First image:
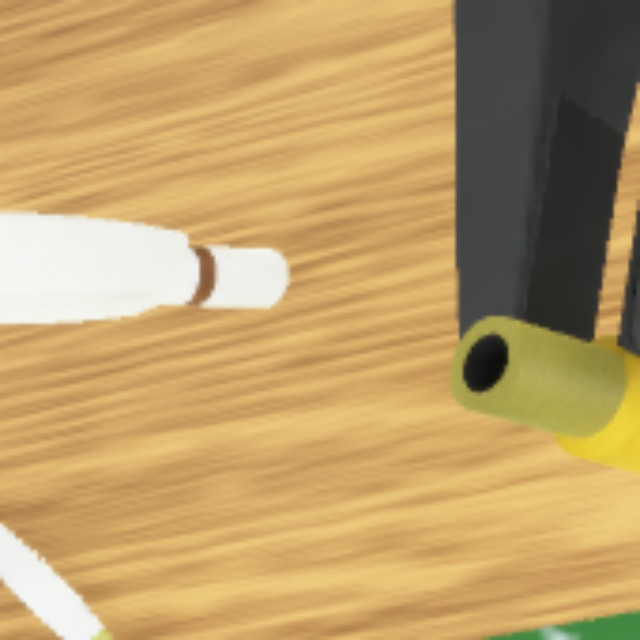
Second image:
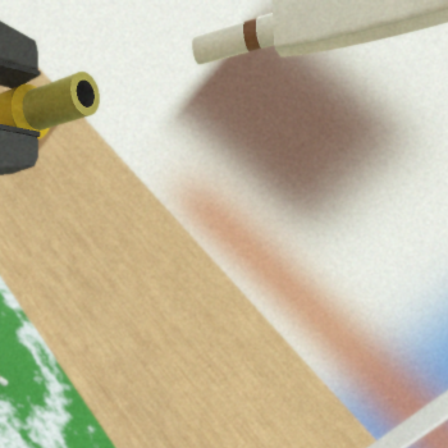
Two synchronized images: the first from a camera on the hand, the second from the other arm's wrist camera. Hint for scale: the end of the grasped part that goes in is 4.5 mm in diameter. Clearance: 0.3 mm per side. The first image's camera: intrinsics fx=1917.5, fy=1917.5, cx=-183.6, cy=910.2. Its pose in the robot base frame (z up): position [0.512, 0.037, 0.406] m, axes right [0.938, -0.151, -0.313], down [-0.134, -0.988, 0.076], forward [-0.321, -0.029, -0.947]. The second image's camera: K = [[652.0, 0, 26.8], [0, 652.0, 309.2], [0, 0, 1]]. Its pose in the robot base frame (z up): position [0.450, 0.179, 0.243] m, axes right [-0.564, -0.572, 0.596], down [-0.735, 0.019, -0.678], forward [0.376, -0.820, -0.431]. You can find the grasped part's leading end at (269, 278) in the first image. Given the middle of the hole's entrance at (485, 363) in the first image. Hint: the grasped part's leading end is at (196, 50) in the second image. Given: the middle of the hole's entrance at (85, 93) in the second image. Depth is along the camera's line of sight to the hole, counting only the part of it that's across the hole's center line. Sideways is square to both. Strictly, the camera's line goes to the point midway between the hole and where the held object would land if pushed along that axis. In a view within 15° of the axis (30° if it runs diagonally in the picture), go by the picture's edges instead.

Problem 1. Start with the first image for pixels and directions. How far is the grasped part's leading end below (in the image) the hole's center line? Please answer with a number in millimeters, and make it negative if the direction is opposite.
-1.6
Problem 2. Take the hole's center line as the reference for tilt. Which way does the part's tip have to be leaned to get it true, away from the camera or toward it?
Toward
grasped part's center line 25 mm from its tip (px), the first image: (29, 271)
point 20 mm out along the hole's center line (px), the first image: (316, 313)
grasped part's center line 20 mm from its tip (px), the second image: (333, 12)
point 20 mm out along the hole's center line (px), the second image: (174, 63)
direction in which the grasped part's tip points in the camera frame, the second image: [-0.82, 0.05, 0.57]
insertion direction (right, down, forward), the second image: [-0.68, 0.01, 0.73]
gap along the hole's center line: 25.4 mm
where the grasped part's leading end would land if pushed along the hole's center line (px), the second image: (79, 90)
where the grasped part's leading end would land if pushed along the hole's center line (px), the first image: (487, 343)
